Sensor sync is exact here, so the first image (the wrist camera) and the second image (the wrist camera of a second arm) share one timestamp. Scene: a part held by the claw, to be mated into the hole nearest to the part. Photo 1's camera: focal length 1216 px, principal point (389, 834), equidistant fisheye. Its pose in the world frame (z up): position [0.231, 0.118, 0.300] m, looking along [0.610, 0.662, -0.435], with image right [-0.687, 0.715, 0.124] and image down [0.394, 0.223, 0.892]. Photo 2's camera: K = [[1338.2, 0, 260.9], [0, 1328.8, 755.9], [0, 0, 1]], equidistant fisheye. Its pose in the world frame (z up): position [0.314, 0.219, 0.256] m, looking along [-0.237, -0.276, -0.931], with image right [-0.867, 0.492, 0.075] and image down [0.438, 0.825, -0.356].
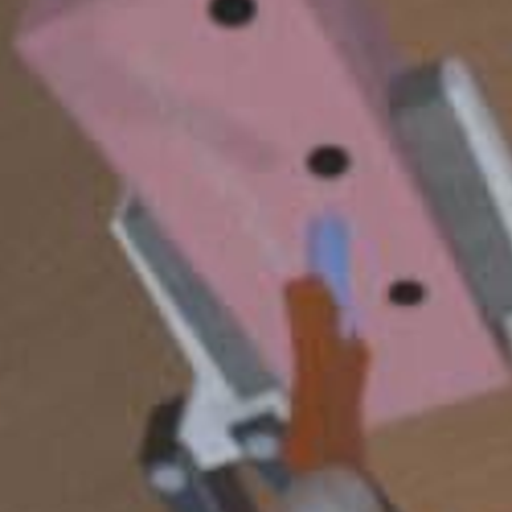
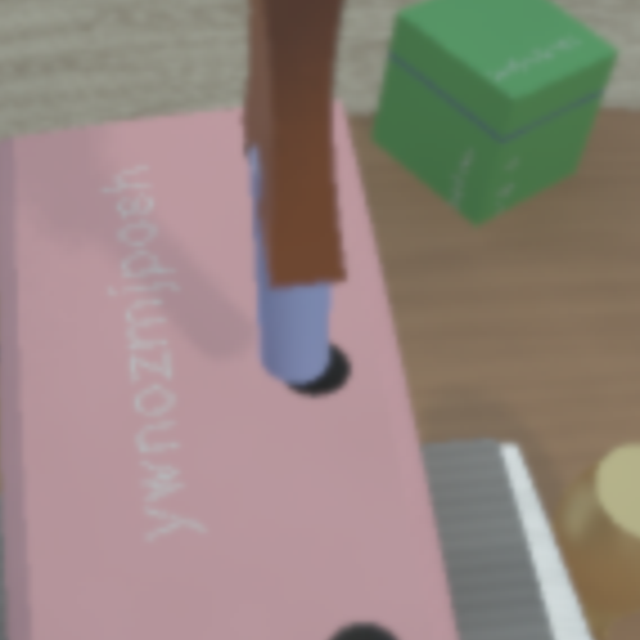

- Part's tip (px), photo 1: (327, 227)
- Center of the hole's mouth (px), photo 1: (328, 162)
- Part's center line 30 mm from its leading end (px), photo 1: (328, 433)
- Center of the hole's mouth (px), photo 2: (314, 367)
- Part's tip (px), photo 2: (294, 357)
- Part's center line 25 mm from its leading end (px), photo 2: (289, 55)
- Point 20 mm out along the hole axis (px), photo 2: (316, 163)
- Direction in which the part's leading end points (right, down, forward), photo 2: [0.03, 0.33, 0.94]
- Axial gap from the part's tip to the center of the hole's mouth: 6.6 mm
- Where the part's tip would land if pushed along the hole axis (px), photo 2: (295, 415)
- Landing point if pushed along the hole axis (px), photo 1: (327, 191)

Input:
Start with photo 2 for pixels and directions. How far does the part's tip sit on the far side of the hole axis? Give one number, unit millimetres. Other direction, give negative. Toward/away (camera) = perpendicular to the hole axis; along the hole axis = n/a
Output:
-3.9

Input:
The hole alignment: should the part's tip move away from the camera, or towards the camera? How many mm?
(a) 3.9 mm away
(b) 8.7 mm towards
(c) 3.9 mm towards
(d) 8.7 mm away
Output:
a
